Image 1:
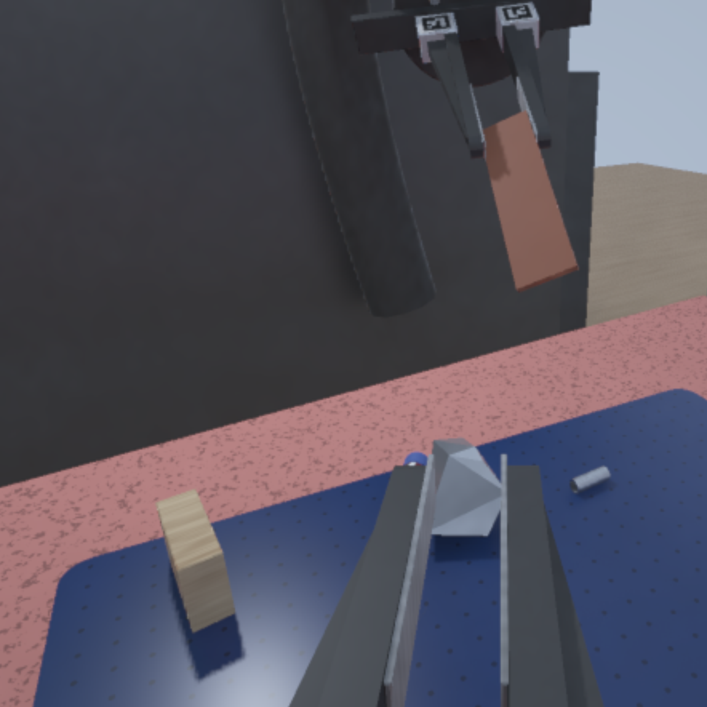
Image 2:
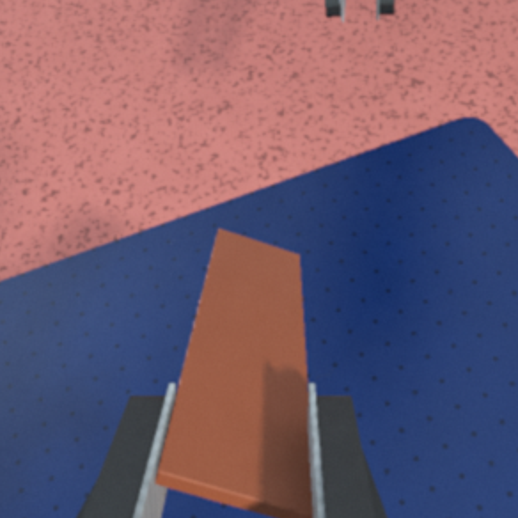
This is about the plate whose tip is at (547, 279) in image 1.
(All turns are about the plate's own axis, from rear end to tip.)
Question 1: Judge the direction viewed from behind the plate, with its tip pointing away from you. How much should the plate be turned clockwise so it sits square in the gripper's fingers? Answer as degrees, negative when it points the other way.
-20

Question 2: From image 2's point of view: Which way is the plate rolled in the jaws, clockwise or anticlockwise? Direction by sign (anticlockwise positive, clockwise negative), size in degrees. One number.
-20

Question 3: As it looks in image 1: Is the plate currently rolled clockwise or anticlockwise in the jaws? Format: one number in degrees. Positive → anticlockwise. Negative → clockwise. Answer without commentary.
20
